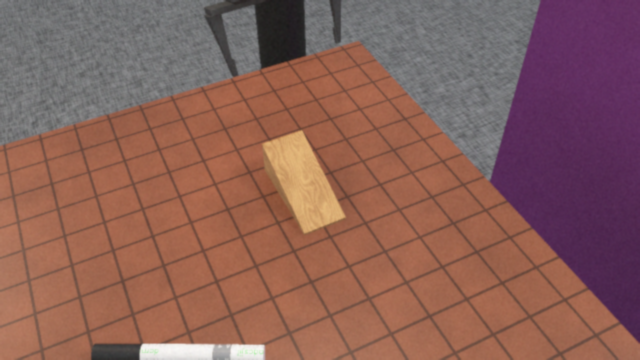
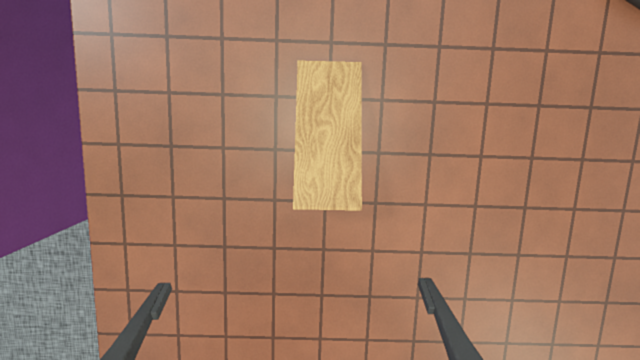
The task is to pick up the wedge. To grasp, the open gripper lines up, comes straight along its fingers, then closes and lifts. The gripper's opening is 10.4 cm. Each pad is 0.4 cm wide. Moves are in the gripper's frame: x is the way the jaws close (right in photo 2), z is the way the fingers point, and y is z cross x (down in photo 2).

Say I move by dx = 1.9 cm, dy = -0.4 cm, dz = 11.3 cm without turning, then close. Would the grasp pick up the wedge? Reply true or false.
true

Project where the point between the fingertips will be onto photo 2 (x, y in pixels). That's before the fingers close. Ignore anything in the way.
[329, 155]
